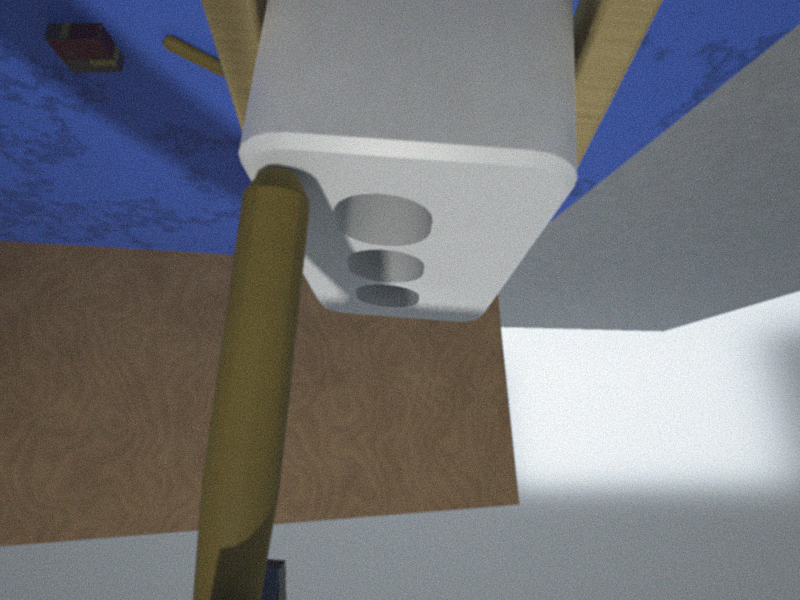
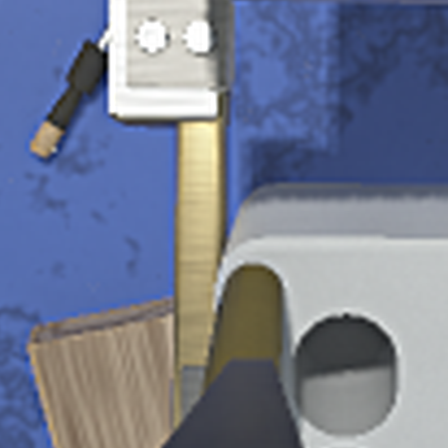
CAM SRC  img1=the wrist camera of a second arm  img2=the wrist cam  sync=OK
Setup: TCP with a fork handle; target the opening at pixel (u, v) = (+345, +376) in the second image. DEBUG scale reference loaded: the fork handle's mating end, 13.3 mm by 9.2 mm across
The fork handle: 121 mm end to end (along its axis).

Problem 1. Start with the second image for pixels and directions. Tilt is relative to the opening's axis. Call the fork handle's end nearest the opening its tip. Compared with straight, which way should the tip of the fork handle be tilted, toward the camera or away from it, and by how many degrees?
Away from the camera, 3°
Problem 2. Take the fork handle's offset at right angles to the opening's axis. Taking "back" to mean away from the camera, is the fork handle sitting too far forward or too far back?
too far forward
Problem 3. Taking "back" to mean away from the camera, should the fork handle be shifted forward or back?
back
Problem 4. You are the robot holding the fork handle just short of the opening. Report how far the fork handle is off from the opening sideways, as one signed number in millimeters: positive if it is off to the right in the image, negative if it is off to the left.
-15.8 mm
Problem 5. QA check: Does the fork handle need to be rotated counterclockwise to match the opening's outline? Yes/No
Yes
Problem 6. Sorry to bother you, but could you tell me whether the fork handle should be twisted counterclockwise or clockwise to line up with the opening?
Counterclockwise
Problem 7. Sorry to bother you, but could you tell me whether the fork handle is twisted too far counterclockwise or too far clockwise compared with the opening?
Clockwise
